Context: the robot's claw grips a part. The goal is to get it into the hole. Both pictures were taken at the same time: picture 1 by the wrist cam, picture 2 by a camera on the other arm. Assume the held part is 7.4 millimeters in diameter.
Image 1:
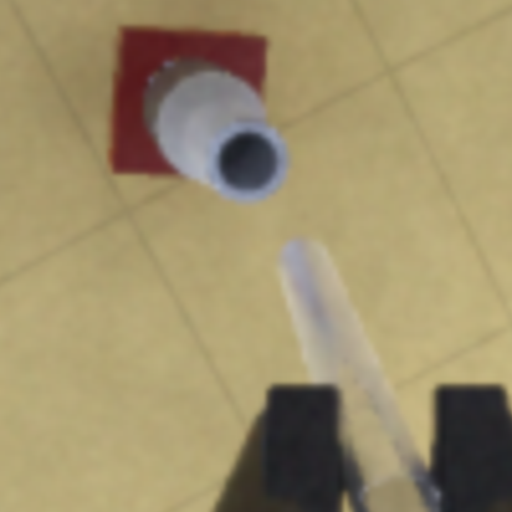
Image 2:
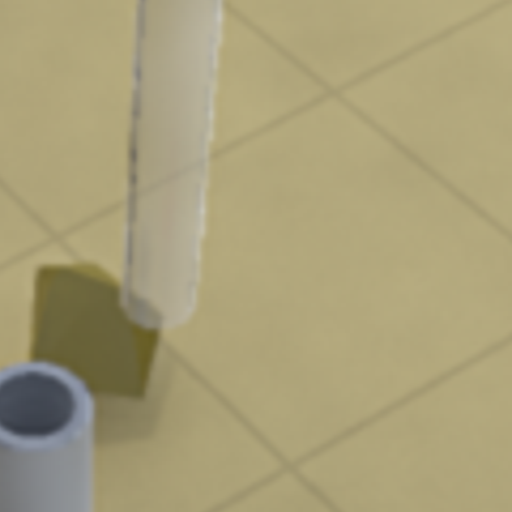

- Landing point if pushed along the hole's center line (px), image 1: (297, 256)
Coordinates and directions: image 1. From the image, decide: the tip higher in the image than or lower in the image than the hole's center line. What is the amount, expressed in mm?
13.8 mm lower
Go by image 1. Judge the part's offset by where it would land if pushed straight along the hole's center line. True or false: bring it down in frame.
False
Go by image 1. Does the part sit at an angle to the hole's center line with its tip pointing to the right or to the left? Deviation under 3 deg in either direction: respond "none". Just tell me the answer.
Right
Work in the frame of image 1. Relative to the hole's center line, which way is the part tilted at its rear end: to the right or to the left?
Left
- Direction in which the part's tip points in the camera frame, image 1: [-0.08, -0.32, 0.94]
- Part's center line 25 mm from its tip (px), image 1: (317, 300)
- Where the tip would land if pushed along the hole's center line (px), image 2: (156, 336)
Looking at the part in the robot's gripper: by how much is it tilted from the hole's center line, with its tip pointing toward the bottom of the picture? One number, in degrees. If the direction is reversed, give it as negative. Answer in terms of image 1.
0
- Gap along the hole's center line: 5.5 mm
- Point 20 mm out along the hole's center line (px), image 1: (267, 180)
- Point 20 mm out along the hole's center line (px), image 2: (29, 267)
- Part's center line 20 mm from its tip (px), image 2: (167, 170)
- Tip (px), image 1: (303, 263)
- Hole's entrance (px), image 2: (32, 404)
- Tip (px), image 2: (158, 300)
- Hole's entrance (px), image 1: (247, 161)
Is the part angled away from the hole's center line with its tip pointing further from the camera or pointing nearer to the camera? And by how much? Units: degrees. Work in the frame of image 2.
5 deg further
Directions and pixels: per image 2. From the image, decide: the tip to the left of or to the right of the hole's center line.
Right
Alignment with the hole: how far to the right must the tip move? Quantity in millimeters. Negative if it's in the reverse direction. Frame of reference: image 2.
-12.3
